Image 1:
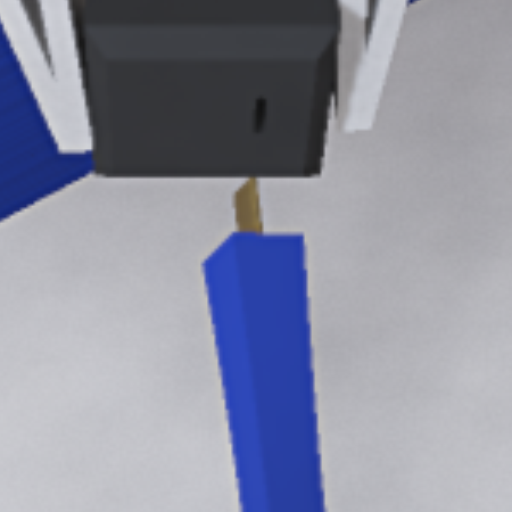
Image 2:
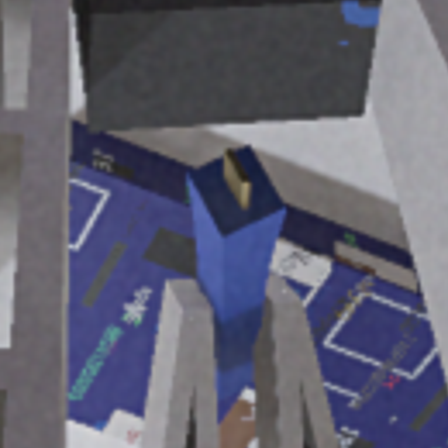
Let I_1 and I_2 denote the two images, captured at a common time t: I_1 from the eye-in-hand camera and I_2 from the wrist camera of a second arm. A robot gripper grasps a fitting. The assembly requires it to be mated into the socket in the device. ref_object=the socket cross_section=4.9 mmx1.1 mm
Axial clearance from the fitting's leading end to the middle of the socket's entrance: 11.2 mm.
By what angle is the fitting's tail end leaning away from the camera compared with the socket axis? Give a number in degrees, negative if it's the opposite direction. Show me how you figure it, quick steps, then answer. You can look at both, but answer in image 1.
If it were straight, the fitting would be seen about 47° from end-on
It's seen about 69° from end-on
Its tail end leans 69 - 47 = 22° farther from the camera, so its tip points closer to the camera
=> 22

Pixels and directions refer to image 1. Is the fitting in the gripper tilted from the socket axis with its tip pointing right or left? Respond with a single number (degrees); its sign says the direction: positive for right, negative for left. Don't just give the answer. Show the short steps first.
Tip at [244, 186]
30 mm back along its center line: [279, 484]
If it were straight, that would be at [249, 444]
The difference has a component of 29.2 px right
At about 10.69 px/mm, that's 29.2 / 10.69 = 2.7 mm
Its tail end leans asin(2.7 / 30) = 5° that way, so its tip points left
=> -5

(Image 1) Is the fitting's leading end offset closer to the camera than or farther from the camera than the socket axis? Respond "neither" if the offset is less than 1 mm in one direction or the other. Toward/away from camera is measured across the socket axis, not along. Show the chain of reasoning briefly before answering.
Image 1: tip at [244, 186], socket at [260, 116]
Image 2: tip at [237, 165], socket at [261, 69]
Let g be the gap along the axis, d the offset away from image 1's camera, and s the offset to the right in image 1
s ≈ -1.7 mm
In image 1 it looks 6.4 mm out along the axis: 0.7 g + 0.71 d + 0.01 s = 6.4
In image 2 it looks 9.9 mm out along the axis: 0.75 g - 0.65 d - 0.13 s = 9.9
Solving: g = 11.2 mm, d = -2.0 mm
=> closer

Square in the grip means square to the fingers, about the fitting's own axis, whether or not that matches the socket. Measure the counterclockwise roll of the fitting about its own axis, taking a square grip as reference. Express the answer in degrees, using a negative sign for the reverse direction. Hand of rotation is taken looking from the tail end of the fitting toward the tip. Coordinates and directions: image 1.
-20

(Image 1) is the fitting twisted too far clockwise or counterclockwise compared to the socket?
clockwise

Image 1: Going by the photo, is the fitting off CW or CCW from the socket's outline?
It's off 19° CW.
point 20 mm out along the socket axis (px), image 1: [264, 270]
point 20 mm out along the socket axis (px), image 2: [244, 210]
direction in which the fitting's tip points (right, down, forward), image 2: [-0.07, -0.53, -0.84]
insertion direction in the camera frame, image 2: [0.01, -0.80, -0.59]
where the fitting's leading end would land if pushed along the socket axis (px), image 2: [246, 83]
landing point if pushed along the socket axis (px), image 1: [243, 101]

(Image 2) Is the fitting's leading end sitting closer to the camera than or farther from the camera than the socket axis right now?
closer

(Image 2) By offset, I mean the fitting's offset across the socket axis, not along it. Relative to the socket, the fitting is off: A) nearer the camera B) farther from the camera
A
